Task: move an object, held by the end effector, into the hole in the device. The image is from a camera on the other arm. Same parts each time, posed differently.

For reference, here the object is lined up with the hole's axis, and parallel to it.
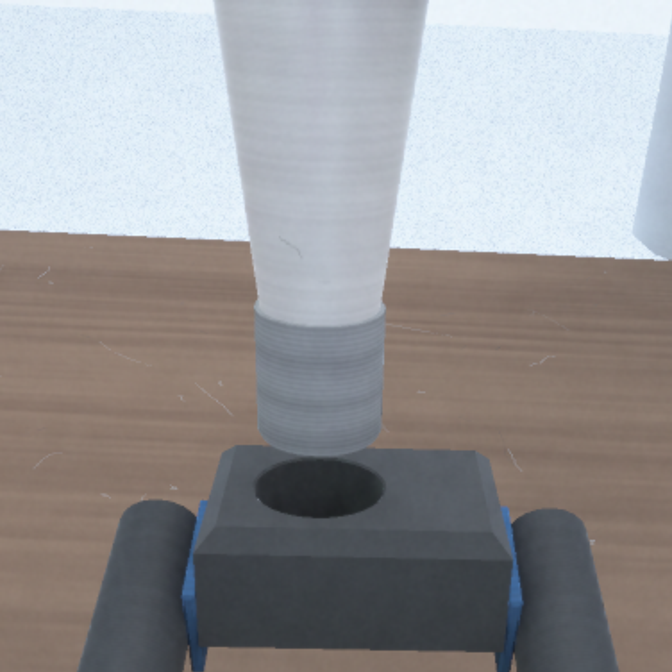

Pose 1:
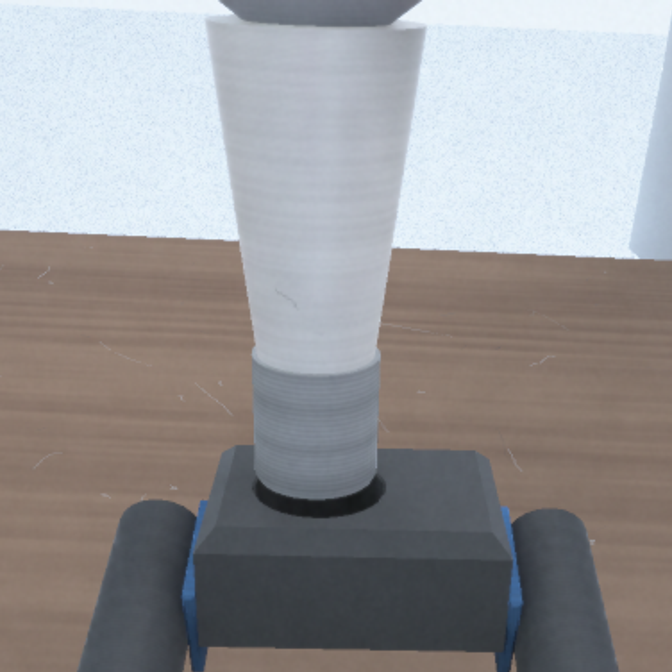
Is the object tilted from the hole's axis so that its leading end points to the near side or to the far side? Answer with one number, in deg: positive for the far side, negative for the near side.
0
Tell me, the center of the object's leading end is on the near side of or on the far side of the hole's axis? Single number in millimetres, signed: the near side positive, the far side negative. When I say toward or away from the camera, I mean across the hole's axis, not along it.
0.2
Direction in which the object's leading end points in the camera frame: [-0.03, 0.88, 0.48]
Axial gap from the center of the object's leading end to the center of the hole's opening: 2.0 mm

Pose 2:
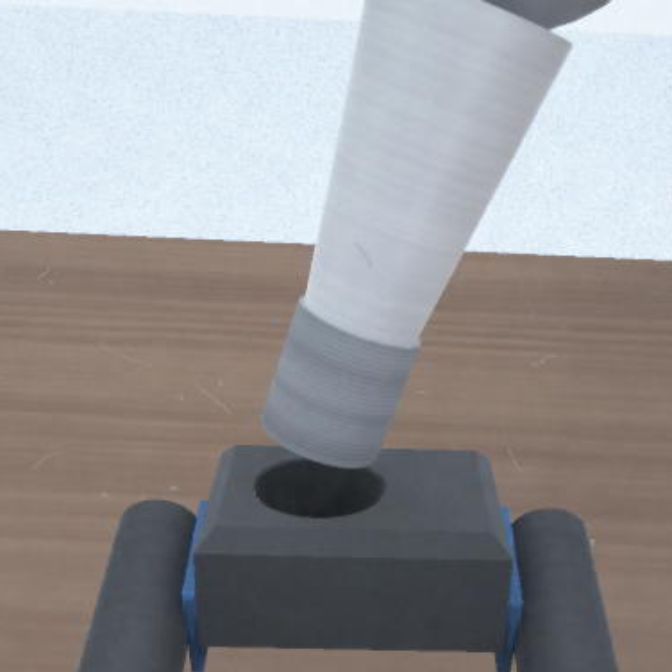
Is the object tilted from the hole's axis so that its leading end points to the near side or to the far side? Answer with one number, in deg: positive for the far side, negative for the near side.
-3
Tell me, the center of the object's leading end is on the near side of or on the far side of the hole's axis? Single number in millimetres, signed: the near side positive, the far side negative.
0.0
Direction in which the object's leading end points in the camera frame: [-0.34, 0.86, 0.39]
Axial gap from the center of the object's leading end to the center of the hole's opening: 6.5 mm

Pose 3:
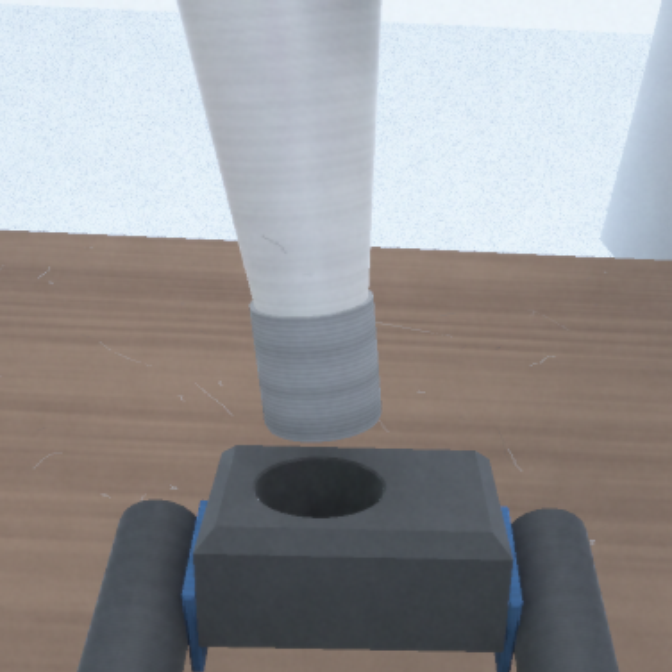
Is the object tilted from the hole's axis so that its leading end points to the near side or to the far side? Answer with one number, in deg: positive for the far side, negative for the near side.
-2
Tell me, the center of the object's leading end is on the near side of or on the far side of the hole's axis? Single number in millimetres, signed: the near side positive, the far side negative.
-6.6
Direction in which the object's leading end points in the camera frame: [0.07, 0.89, 0.46]
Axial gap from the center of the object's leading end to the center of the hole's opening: 6.4 mm

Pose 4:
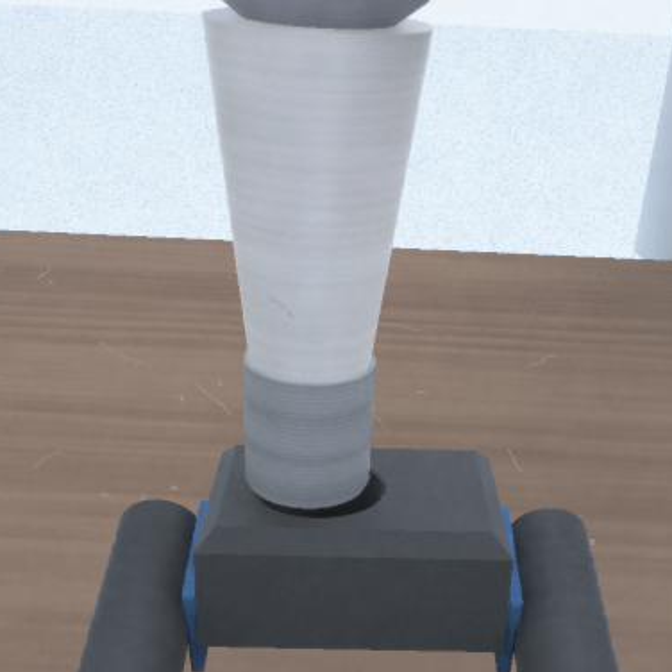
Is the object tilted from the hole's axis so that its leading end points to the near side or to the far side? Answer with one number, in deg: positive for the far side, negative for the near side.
2
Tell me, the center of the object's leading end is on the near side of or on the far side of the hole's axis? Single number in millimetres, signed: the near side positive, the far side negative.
2.9
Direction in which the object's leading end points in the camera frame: [-0.06, 0.85, 0.52]
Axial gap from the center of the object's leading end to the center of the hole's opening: 2.5 mm

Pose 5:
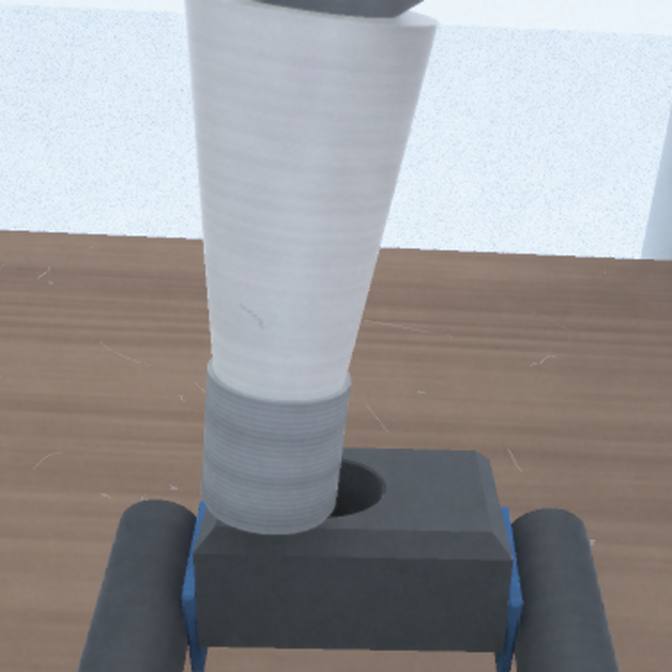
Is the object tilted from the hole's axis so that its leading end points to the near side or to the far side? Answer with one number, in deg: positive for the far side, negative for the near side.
2
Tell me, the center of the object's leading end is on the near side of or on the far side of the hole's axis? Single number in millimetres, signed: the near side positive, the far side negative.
12.6
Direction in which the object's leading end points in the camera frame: [-0.13, 0.85, 0.51]
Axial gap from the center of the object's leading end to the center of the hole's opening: 4.6 mm

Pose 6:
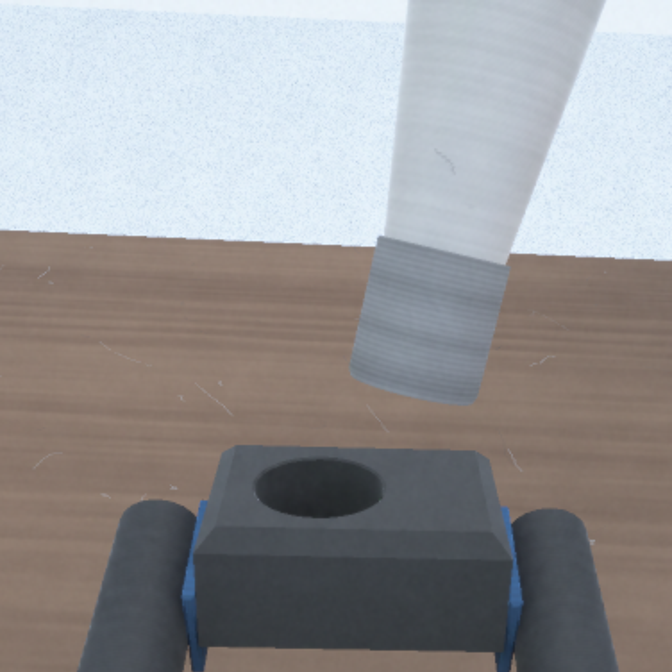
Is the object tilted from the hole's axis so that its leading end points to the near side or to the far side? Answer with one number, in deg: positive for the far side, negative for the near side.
-14
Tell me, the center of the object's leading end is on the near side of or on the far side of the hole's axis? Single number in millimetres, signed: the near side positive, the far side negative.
5.0
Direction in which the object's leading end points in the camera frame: [-0.22, 0.94, 0.25]
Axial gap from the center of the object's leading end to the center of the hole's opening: 15.8 mm

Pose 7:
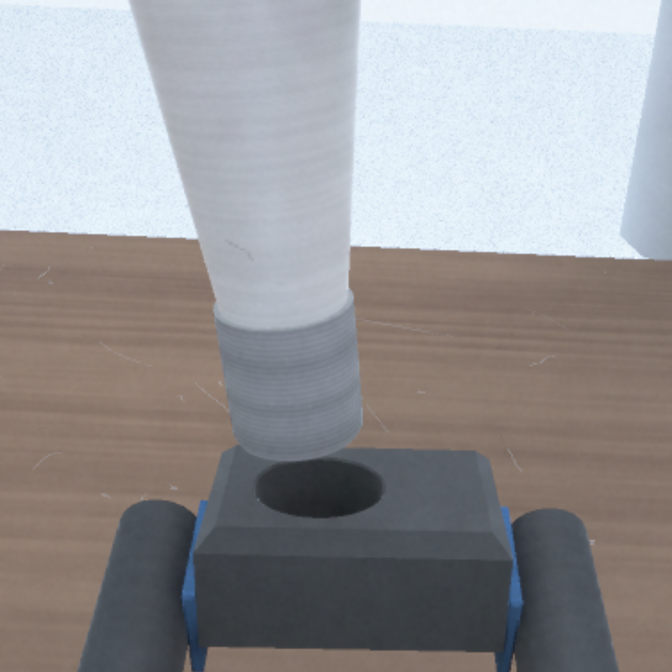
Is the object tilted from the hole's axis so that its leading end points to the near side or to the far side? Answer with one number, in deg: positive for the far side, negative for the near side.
5
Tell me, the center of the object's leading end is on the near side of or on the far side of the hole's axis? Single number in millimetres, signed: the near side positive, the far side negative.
5.9
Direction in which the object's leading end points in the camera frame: [0.06, 0.82, 0.56]
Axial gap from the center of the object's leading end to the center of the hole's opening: 10.7 mm
